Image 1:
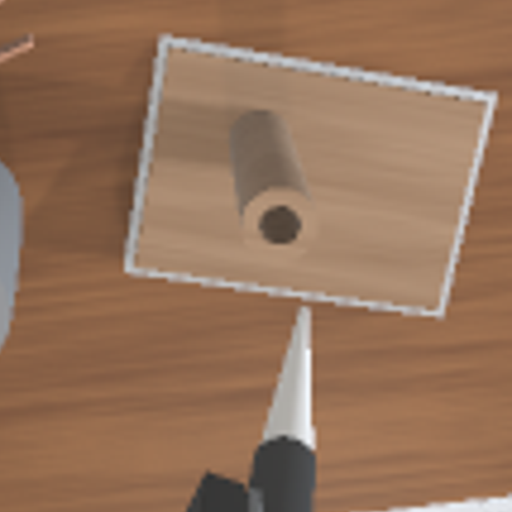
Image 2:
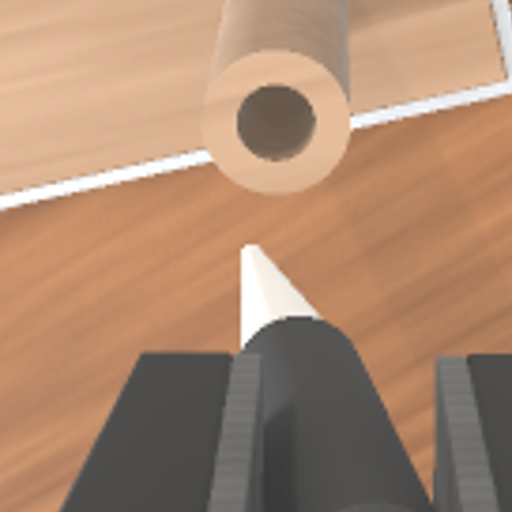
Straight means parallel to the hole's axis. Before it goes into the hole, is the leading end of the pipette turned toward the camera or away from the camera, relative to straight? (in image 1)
toward
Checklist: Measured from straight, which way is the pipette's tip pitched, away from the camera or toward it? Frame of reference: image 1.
The tip is pitched 3° toward the camera.
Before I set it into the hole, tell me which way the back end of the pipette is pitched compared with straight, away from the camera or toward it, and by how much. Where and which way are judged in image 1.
Away from the camera by 3°
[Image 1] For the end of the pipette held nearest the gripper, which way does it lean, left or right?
left
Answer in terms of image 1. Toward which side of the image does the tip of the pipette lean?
Right
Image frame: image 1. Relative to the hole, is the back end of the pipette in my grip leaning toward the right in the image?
No
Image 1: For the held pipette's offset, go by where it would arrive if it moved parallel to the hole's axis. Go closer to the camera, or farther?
Closer.
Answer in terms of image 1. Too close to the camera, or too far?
Too far.
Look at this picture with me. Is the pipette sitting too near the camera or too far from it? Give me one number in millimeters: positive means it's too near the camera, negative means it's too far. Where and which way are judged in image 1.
-1 mm
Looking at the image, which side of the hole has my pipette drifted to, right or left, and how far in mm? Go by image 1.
Right, 1 mm
